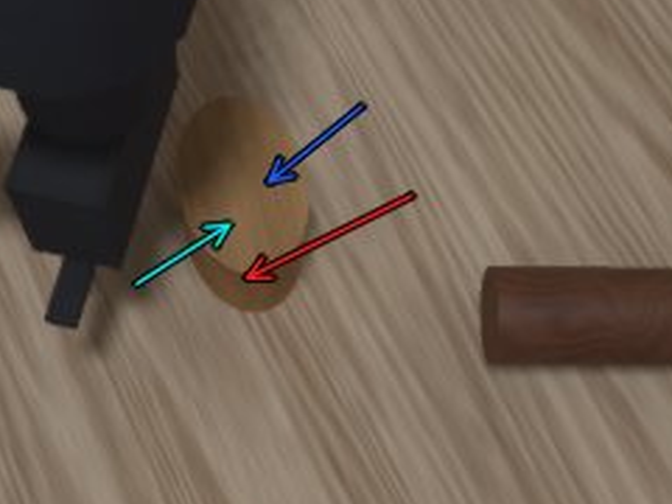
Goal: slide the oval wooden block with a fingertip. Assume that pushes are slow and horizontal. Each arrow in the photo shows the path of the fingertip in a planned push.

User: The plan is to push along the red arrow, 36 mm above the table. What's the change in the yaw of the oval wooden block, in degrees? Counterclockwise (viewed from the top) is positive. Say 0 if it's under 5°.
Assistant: -32

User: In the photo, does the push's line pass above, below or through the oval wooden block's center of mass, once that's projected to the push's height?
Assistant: Below it

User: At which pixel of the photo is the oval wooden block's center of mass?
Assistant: (242, 206)

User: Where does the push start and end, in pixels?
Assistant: From (412, 195) to (247, 277)
